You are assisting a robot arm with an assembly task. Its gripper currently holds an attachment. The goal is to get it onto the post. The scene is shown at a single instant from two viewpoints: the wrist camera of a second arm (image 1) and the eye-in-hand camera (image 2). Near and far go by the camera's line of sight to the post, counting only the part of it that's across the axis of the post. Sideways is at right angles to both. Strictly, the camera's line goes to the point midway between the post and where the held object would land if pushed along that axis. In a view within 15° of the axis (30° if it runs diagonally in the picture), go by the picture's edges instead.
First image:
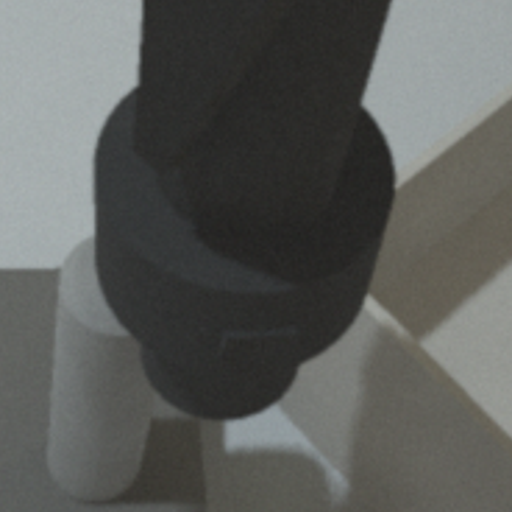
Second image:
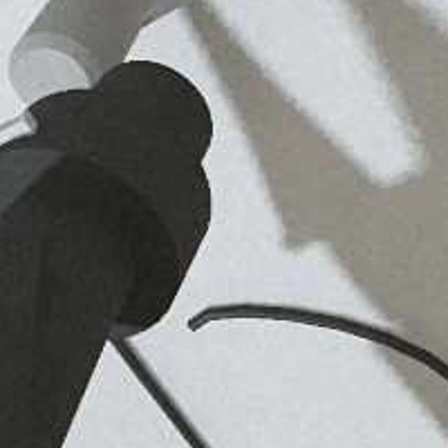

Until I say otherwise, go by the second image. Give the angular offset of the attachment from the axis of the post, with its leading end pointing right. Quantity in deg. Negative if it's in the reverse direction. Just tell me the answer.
+5
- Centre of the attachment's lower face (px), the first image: (220, 350)
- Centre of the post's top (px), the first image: (121, 274)
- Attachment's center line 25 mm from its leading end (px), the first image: (235, 241)
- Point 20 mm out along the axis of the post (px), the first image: (132, 193)
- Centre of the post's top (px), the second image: (52, 84)
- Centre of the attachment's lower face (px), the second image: (152, 118)
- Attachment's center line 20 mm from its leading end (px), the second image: (112, 179)
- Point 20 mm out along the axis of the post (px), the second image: (13, 145)
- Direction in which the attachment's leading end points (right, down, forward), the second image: [0.24, -0.64, 0.73]
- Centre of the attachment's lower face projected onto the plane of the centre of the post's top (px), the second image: (153, 115)
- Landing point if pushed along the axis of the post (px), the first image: (219, 353)
